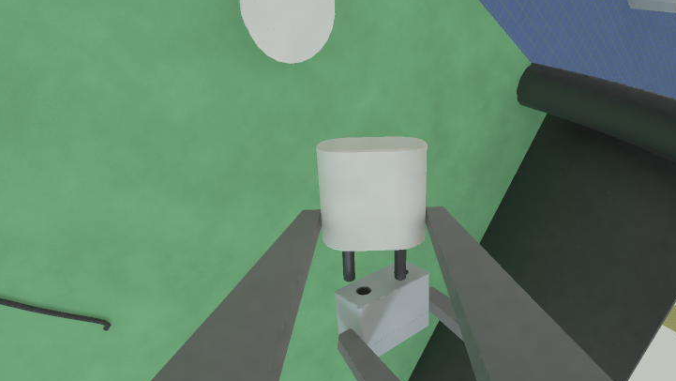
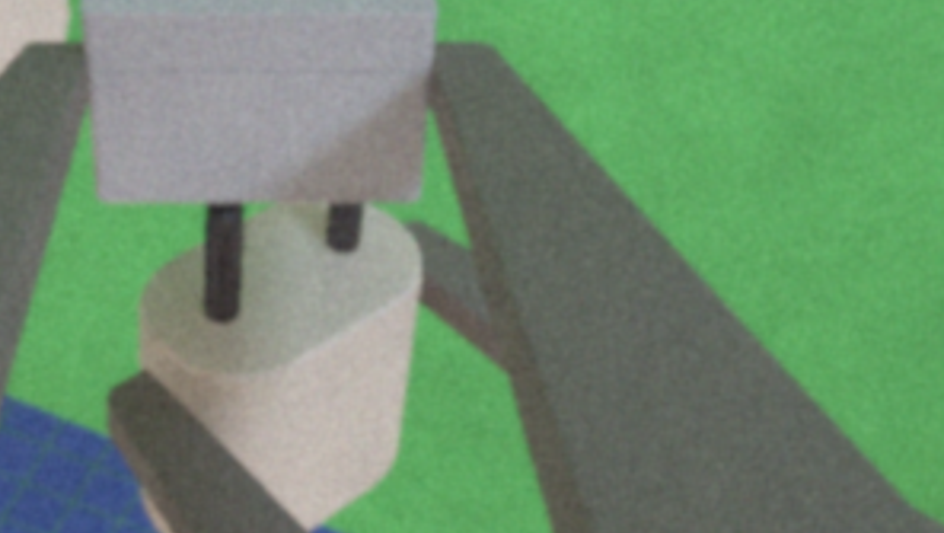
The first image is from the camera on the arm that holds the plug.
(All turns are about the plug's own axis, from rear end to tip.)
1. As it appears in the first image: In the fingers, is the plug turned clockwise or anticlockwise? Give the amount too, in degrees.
0.0 degrees
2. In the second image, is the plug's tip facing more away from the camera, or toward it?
Toward
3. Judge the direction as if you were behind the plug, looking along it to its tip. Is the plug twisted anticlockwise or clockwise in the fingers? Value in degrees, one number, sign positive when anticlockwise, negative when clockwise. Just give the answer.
0.0
